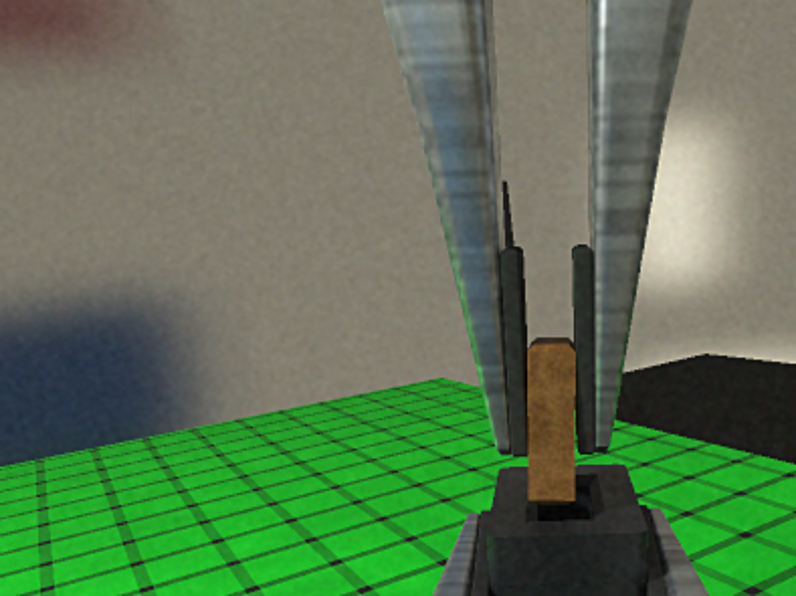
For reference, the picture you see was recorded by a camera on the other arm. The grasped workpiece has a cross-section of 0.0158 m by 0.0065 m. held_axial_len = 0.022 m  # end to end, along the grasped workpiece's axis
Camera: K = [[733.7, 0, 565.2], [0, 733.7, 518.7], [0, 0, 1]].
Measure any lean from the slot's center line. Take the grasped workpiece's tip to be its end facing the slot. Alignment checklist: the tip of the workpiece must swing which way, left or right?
right
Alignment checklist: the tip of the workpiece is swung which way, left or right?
left
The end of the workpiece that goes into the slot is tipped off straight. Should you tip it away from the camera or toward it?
away
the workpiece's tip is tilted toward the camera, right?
yes
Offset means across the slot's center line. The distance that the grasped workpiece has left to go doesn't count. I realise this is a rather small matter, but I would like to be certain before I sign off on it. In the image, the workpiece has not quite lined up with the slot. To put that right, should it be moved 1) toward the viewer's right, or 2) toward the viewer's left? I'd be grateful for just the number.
1
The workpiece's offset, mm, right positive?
-1.9 mm
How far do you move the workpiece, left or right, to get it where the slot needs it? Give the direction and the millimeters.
1.9 mm right
